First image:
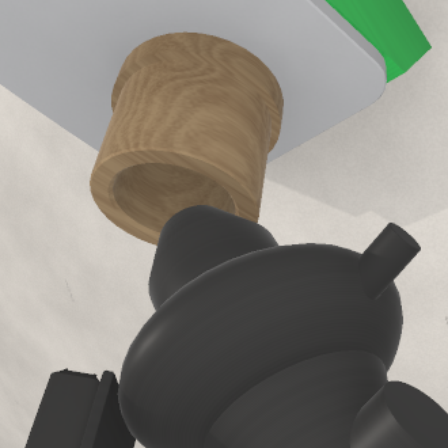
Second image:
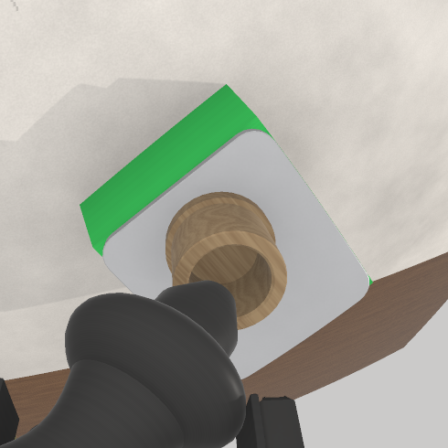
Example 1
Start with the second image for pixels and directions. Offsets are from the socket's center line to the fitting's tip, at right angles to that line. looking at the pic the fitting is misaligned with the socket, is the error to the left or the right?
to the left
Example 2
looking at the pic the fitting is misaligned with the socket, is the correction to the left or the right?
to the right
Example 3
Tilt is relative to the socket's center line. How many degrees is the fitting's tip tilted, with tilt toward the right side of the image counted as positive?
33°
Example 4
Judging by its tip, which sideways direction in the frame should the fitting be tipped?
Left
